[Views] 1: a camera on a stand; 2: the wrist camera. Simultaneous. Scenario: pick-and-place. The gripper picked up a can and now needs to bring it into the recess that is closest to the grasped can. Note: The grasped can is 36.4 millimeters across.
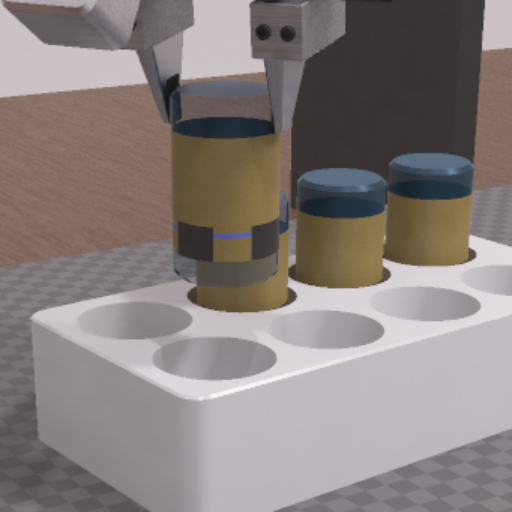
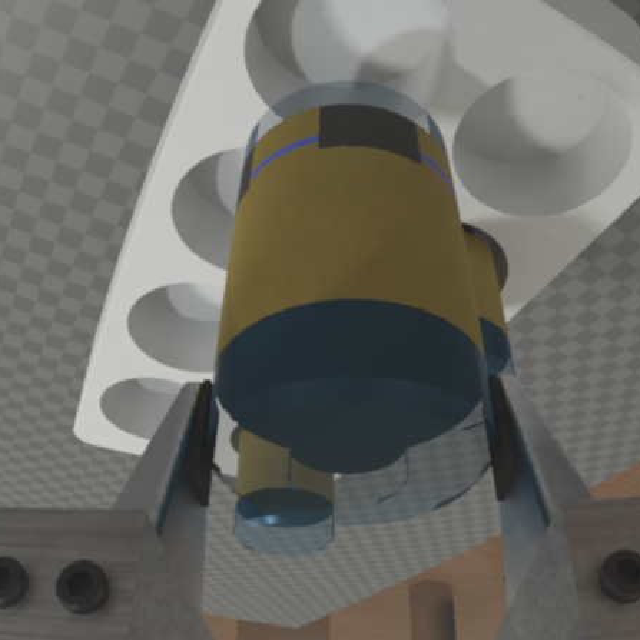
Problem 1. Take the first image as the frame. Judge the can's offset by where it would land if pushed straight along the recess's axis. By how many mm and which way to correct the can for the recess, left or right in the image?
4.1 mm left
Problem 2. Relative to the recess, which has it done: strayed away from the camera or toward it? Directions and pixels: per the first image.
away
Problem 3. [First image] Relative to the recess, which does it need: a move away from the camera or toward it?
toward
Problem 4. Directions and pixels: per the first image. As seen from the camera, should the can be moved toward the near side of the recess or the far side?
near
